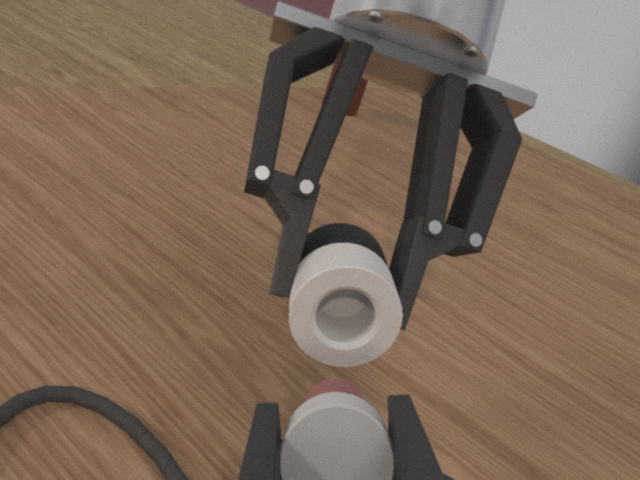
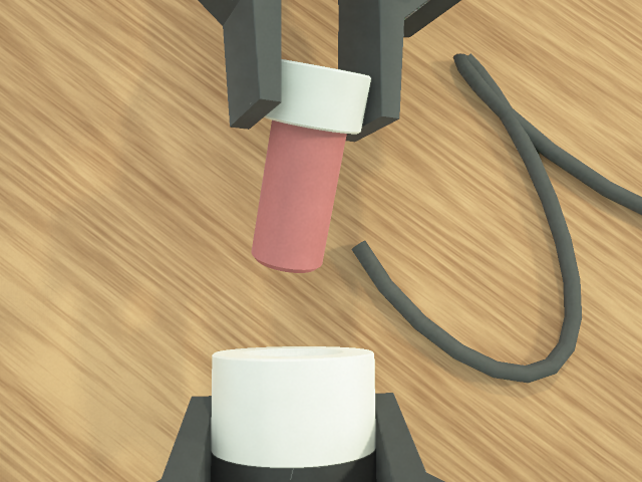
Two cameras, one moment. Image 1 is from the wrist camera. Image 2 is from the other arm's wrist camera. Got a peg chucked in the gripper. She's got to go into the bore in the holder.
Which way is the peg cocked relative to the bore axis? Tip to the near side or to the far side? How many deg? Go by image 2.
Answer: far side, 21.5°

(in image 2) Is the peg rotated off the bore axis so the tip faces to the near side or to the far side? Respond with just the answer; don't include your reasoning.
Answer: far side

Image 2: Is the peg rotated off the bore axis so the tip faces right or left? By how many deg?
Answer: left, 9.6°

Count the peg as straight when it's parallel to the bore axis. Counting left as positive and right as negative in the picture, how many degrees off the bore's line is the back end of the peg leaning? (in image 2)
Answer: -9.6°

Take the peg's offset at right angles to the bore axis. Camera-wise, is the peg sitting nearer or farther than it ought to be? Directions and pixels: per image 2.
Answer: farther

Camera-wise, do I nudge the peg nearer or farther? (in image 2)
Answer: nearer
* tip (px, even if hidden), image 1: (334, 410)
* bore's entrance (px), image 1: (345, 318)
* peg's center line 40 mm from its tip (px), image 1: (336, 451)
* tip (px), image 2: (286, 262)
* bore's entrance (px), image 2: (293, 351)
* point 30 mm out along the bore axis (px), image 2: (293, 217)
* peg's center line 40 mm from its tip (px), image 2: (313, 104)
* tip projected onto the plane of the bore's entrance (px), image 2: (286, 346)
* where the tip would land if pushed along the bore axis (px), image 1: (331, 369)
